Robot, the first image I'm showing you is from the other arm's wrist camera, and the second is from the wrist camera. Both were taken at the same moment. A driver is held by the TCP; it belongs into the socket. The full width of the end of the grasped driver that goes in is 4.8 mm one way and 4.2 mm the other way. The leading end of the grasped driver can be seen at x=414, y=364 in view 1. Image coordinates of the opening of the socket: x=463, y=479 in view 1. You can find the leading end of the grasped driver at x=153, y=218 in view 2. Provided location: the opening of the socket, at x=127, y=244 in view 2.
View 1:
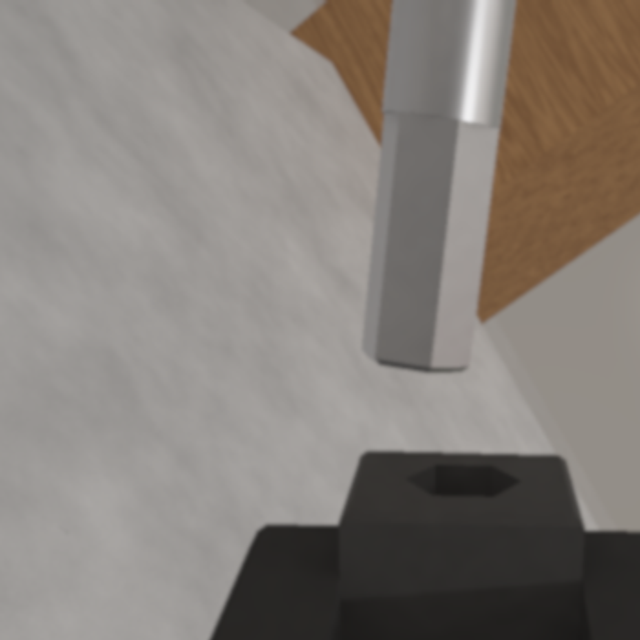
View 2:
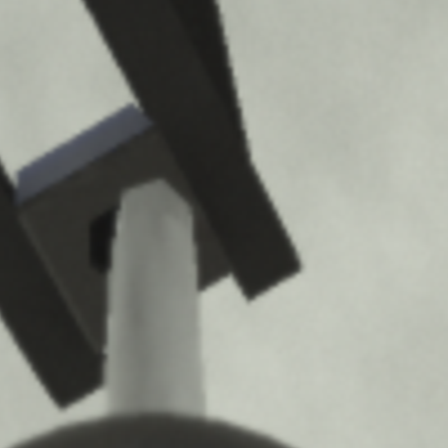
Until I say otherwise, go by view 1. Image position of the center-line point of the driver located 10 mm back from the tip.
x=441, y=121
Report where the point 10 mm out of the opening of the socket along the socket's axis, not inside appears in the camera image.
x=467, y=258
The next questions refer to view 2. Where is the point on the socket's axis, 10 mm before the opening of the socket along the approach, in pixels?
x=134, y=260
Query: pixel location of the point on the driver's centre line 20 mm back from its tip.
x=154, y=296
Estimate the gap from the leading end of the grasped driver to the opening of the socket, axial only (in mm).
6
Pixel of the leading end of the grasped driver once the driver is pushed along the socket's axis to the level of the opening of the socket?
x=148, y=210
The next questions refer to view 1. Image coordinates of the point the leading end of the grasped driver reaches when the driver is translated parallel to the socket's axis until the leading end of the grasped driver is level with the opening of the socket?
x=414, y=486
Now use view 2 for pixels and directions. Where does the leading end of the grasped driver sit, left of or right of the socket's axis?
Right
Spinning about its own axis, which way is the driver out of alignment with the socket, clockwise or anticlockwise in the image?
It's out clockwise.
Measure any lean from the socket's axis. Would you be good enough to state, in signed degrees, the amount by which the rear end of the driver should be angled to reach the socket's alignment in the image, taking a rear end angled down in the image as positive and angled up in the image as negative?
-7°
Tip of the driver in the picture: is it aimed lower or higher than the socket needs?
higher
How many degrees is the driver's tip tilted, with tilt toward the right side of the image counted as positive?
3°
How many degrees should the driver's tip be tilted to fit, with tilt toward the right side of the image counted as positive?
-3°
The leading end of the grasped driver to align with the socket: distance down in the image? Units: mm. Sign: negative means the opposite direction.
2
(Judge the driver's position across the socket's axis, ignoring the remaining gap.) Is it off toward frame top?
Yes
